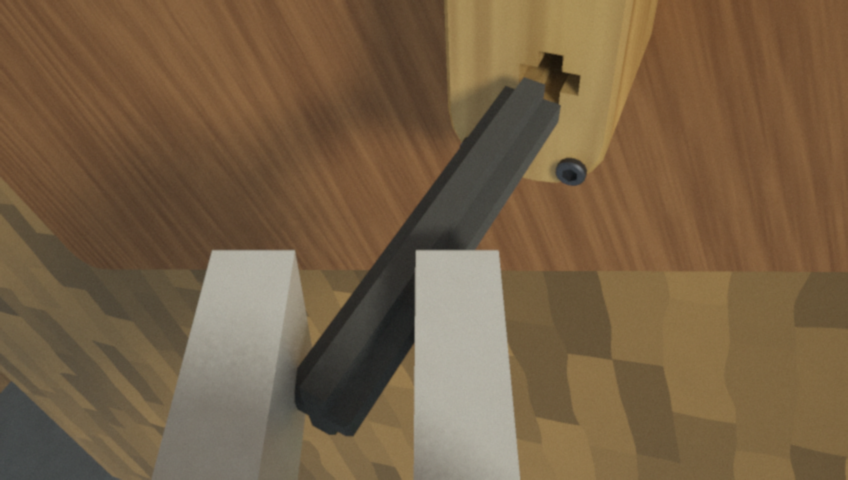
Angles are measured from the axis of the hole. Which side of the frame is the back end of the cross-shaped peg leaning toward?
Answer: Left
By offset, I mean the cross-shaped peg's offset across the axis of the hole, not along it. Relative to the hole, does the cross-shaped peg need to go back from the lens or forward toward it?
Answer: Forward toward the lens, 2 mm.
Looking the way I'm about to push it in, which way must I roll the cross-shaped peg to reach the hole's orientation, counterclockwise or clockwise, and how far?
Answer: Counterclockwise, 3°.
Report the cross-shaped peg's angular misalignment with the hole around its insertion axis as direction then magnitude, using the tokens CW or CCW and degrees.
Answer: CW 3
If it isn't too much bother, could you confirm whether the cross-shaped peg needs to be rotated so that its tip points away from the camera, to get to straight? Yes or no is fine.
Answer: Yes
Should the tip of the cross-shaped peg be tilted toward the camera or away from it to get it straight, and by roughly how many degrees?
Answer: Away from the camera, 6°
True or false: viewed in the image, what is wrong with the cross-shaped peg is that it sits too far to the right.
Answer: False
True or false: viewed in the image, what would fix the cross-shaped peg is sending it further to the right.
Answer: True
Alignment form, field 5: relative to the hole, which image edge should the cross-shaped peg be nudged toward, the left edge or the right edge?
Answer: Right edge
